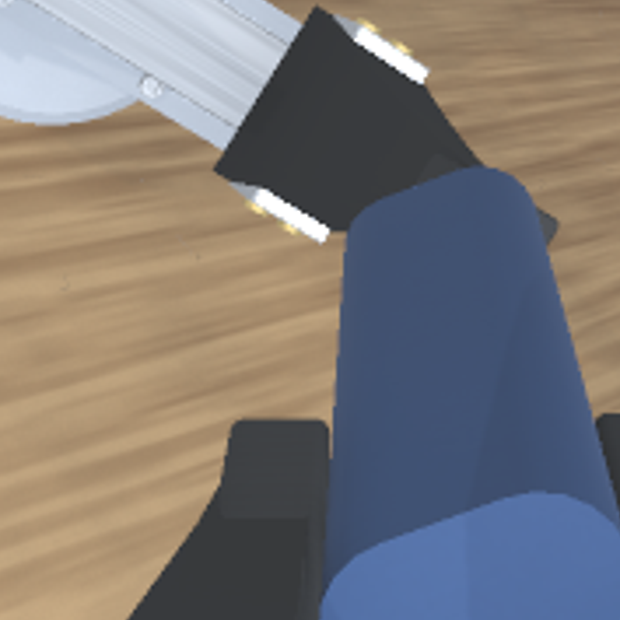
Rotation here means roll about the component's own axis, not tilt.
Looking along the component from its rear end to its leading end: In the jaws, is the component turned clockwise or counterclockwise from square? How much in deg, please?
Counterclockwise, 21°

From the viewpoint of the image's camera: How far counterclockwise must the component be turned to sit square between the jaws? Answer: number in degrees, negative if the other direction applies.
-21

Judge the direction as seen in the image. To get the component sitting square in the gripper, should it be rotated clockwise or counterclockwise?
Clockwise

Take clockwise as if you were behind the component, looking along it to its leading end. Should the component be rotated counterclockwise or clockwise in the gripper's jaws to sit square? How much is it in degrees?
Clockwise, 21°
